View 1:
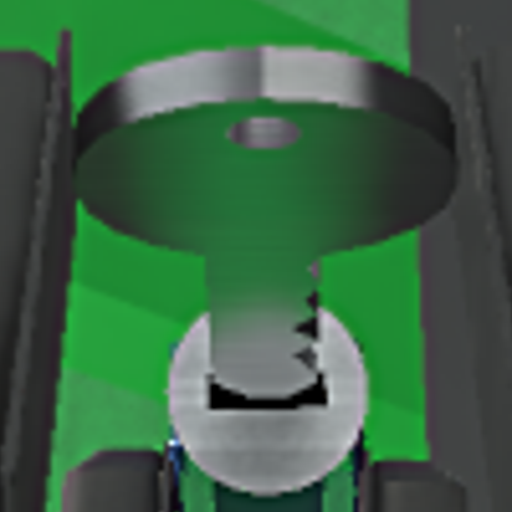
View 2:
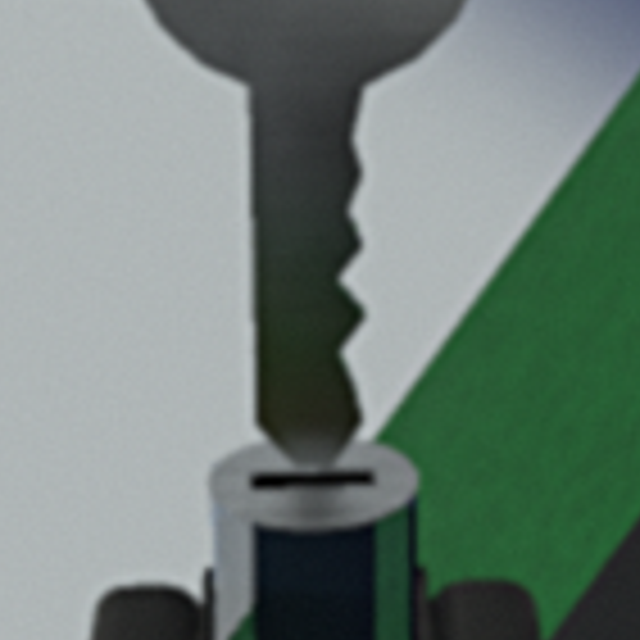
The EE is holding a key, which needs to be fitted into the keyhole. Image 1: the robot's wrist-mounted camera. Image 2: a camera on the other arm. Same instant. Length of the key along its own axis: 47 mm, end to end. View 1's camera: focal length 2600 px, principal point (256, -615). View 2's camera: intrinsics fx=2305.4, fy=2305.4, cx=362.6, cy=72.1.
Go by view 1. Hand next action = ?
It's lined up and straight, so push it straight in.
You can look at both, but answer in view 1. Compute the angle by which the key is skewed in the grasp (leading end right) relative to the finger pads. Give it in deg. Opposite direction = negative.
0
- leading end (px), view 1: (269, 383)
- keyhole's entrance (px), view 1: (267, 390)
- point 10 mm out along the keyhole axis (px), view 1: (266, 335)
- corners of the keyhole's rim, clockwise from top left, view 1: (208, 373), (326, 371), (326, 408), (208, 409)
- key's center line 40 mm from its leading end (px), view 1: (264, 126)
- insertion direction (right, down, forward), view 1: [0.01, 0.65, 0.76]
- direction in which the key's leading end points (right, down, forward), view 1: [0.01, 0.65, 0.76]
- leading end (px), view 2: (314, 460)
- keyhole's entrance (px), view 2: (312, 480)
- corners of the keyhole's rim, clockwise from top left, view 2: (249, 474), (373, 469), (376, 486), (250, 491)
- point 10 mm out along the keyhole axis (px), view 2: (311, 335)
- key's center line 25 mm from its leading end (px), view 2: (309, 85)
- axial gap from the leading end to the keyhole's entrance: 1 mm
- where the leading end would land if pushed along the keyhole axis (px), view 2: (314, 479)
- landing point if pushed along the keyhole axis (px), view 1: (269, 390)
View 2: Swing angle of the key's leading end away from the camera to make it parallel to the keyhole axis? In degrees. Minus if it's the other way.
0
